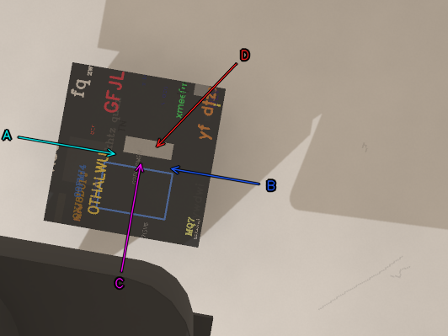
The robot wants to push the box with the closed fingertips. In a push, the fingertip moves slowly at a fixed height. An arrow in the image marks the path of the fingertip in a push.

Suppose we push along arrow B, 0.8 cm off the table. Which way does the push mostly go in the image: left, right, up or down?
left

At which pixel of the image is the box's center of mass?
(140, 159)

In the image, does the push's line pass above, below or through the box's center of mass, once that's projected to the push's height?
Through it

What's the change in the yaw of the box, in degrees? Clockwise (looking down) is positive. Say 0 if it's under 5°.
0
